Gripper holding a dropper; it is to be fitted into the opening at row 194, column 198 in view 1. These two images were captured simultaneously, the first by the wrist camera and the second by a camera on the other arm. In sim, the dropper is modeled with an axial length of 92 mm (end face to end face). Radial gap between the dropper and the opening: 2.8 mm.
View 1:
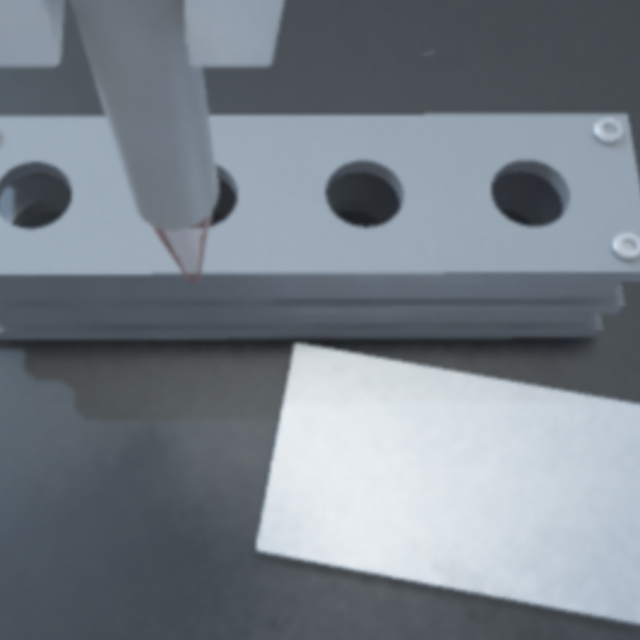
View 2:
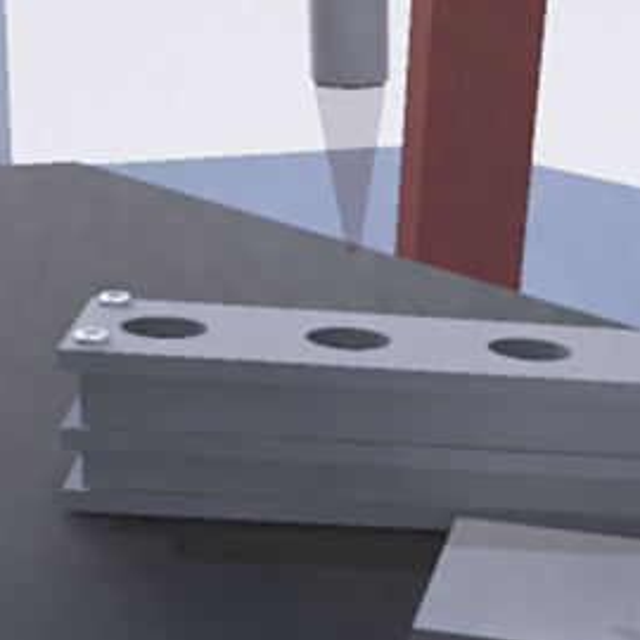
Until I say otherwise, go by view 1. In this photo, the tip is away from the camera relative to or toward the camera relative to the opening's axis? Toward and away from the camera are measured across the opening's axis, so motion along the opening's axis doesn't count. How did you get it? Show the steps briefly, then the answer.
View 1: tip at (193, 277), opening at (198, 194)
View 2: tip at (353, 251), opening at (348, 338)
Let g be the gap along the axis, d the offset away from view 1's camera, and s the offset to the right in view 1
s ≈ -1.9 mm
In view 1 it looks -14.8 mm out along the axis: 0.56 g + 0.83 d + 0.01 s = -14.8
In view 2 it looks 15.0 mm out along the axis: 0.97 g + 0.26 d + 0.01 s = 15.0
Solving: g = 24.7 mm, d = -34.5 mm
Final answer: Toward

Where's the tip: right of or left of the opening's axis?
Left

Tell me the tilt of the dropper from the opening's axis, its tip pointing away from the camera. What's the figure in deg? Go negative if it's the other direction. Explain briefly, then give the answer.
If it were straight, the dropper would be seen about 29° from end-on
It's seen about 27° from end-on
Its upper end leans 29 - 27 = 2° toward the camera, so its tip points away from the camera
Final answer: 2
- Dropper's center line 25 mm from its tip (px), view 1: (178, 206)
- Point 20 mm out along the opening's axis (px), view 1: (196, 136)
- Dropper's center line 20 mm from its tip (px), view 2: (350, 134)
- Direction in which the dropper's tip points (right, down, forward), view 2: [-0.01, 0.89, 0.46]
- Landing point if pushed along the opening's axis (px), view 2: (346, 388)
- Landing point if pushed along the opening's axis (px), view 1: (197, 336)
